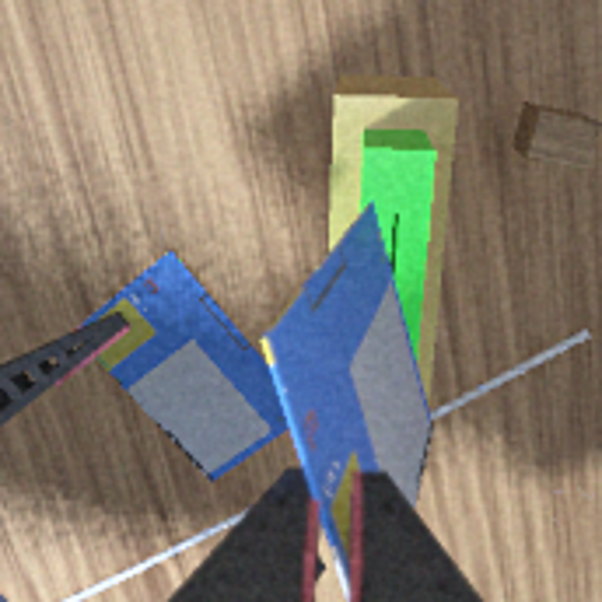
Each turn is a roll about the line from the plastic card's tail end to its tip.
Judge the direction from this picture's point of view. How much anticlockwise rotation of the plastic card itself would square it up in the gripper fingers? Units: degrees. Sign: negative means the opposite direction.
-19
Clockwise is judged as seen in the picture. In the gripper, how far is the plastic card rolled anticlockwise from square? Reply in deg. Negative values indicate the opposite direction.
19
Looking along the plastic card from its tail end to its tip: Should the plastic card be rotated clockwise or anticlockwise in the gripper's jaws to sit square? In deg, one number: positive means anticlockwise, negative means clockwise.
-19
